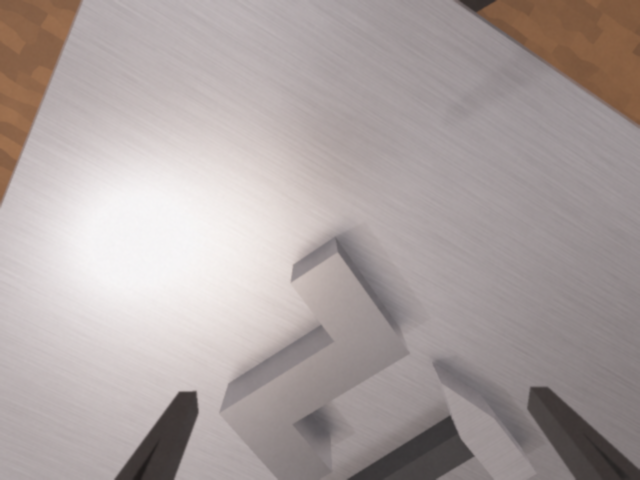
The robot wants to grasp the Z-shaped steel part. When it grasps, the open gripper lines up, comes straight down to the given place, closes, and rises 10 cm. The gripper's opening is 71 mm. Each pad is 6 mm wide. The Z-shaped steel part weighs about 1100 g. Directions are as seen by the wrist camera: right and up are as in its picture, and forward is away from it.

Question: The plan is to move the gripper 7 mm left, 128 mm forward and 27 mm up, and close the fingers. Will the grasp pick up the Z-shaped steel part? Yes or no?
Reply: No

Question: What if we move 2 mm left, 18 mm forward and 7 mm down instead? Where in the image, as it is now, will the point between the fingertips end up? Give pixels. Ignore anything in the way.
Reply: (350, 404)

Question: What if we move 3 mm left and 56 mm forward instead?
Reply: (338, 341)
